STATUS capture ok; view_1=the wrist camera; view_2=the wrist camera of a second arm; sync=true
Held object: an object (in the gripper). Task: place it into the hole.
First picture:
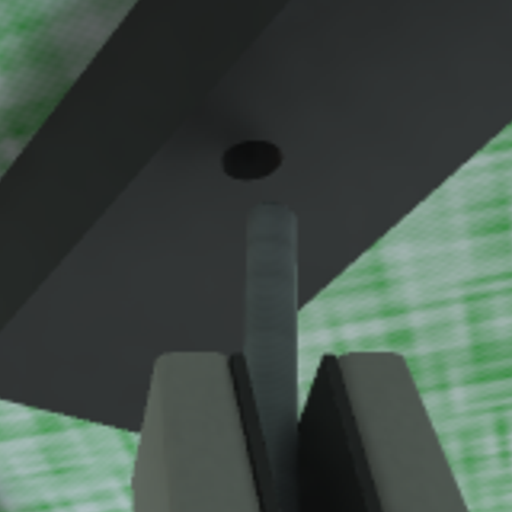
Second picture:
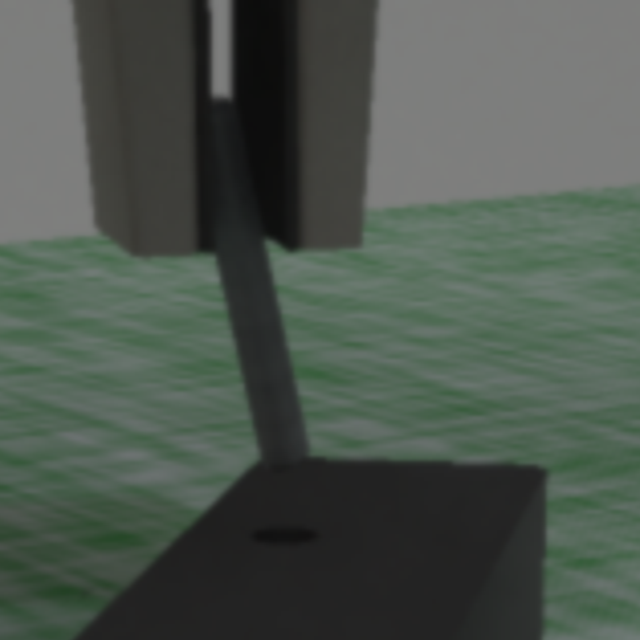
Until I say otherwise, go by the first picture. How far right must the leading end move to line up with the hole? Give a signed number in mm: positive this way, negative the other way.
-0.5
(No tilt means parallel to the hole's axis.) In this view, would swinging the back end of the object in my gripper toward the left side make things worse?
Yes
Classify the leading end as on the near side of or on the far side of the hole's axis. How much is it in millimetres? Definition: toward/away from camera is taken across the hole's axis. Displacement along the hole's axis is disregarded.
near side, 0.3 mm
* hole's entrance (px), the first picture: [251, 160]
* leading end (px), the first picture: [271, 211]
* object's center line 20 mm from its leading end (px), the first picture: [270, 429]
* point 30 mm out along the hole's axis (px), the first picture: [339, 479]
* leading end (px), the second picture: [287, 463]
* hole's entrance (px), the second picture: [284, 535]
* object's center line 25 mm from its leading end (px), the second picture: [224, 176]
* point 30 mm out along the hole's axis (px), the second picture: [281, 177]
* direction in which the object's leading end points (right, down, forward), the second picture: [0.21, 0.85, 0.48]
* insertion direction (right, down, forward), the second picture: [0.01, 0.93, 0.37]
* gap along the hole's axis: 6.2 mm
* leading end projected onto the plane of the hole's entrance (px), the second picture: [288, 534]
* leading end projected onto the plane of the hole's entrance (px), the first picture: [256, 157]
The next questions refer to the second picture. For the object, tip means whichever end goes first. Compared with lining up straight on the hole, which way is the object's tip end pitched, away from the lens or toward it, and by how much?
Away from the lens, 8°
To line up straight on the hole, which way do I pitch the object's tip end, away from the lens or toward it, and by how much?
Toward the lens, 8°
